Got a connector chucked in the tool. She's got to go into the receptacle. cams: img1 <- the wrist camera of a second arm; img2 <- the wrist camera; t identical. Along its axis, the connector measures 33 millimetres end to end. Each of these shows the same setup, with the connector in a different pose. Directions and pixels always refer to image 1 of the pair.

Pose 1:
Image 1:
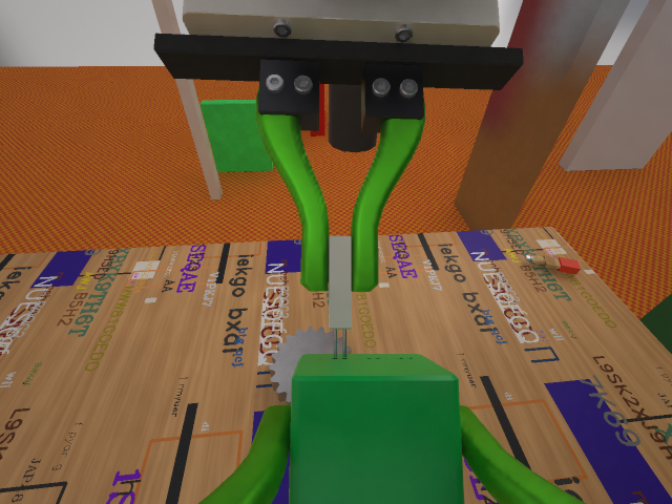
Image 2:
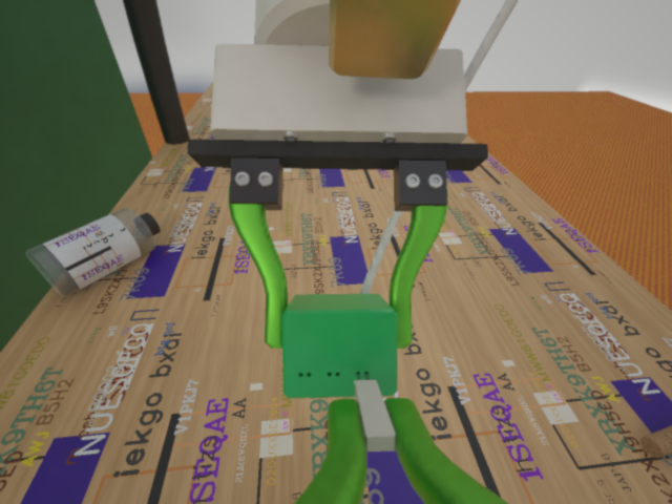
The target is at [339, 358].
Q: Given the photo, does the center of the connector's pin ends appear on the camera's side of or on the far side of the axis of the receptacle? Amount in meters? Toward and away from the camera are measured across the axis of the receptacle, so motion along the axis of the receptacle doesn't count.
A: Far side, 0.0001 m
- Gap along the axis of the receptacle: 0.0003 m

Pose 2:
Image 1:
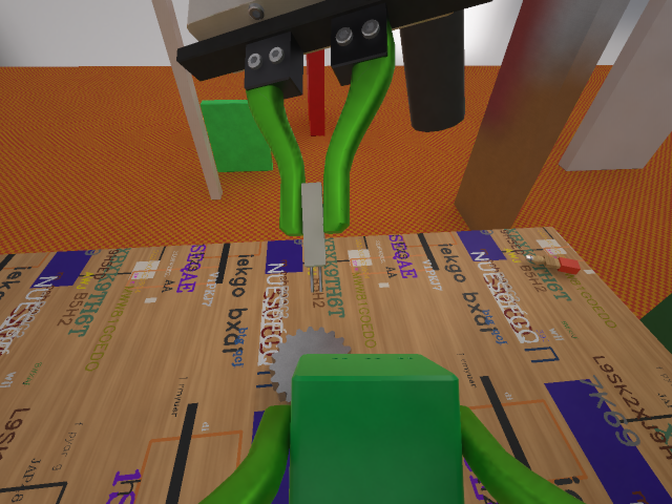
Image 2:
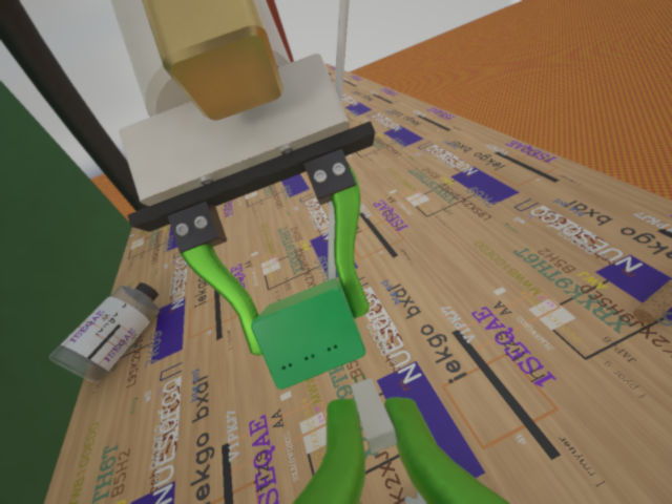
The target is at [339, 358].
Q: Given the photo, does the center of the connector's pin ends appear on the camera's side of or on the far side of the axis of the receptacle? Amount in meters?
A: Far side, 0.0052 m
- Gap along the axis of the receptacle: 0.0176 m
